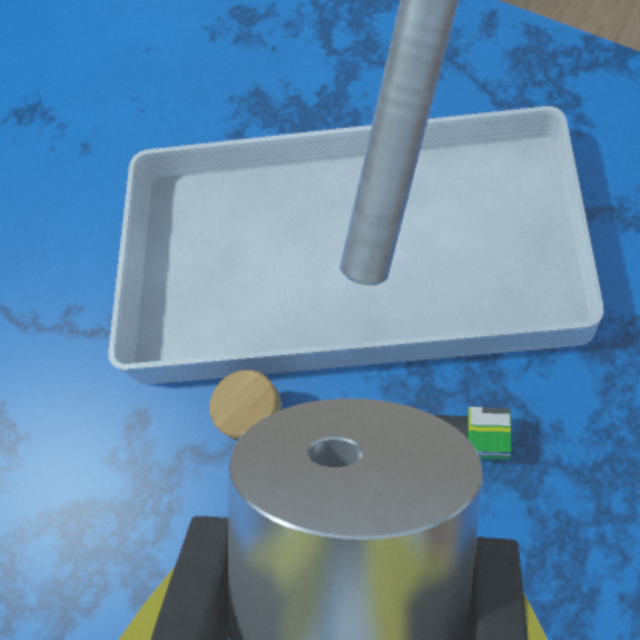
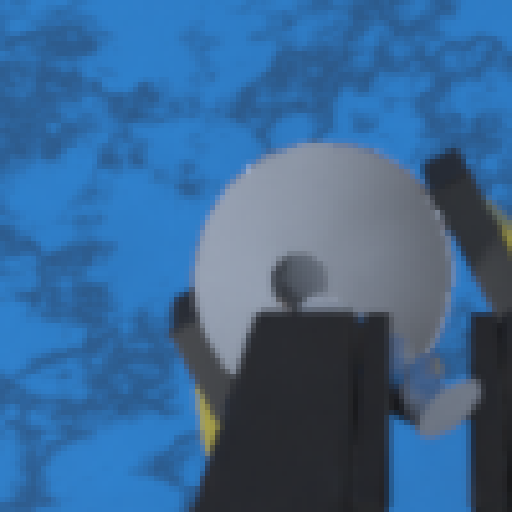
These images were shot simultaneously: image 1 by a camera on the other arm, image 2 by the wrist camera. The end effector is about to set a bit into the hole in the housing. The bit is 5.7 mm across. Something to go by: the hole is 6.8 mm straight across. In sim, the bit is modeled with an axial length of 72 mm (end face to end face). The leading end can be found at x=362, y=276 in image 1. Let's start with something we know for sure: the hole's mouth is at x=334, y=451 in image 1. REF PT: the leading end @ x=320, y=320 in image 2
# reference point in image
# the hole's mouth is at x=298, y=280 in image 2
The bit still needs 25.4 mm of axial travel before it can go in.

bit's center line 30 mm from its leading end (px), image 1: x=426, y=11
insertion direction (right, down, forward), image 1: [-0.06, 0.96, 0.26]
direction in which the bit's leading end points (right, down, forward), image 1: [-0.23, 0.91, 0.35]
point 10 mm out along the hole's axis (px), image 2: x=291, y=286
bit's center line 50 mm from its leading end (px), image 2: x=397, y=374
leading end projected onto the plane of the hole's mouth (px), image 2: x=334, y=302
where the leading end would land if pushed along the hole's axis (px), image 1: x=352, y=472
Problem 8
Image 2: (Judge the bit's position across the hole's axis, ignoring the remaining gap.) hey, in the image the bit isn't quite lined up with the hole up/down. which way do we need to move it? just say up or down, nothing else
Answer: up
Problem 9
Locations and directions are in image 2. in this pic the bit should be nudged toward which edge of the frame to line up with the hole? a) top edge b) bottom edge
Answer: a
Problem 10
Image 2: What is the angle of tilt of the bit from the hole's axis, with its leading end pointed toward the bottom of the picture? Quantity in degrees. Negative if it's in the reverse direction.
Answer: 0
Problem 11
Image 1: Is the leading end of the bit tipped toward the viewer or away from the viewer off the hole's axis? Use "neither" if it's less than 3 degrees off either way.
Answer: away
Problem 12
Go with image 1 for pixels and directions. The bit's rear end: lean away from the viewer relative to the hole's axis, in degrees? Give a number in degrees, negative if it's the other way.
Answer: -6
